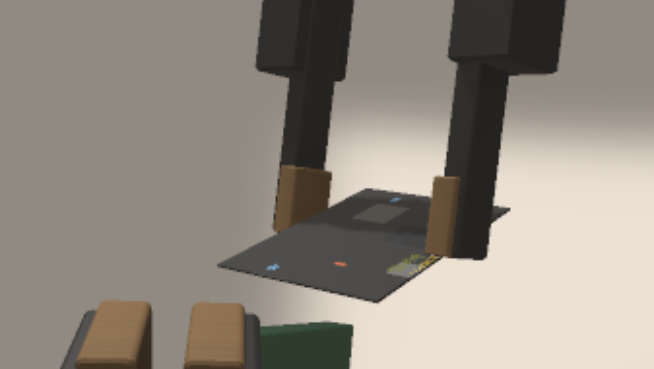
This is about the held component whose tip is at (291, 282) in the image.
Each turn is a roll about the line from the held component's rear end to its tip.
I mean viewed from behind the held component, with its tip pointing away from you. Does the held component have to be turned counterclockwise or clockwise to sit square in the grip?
clockwise
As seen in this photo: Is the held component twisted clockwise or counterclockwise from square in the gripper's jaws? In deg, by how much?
clockwise, 6°
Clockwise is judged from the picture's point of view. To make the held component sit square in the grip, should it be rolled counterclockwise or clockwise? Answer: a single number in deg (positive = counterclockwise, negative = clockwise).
6
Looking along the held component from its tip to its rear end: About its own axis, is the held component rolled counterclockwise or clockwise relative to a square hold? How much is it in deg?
clockwise, 6°
